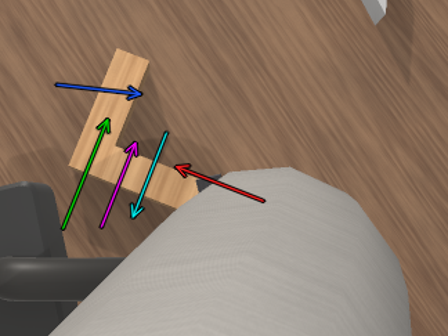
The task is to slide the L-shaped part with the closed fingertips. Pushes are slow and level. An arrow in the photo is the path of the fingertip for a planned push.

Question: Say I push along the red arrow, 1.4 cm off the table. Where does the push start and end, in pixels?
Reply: From (263, 201) to (176, 166)

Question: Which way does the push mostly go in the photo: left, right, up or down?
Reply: left

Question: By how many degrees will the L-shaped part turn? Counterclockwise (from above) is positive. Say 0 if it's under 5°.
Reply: 0
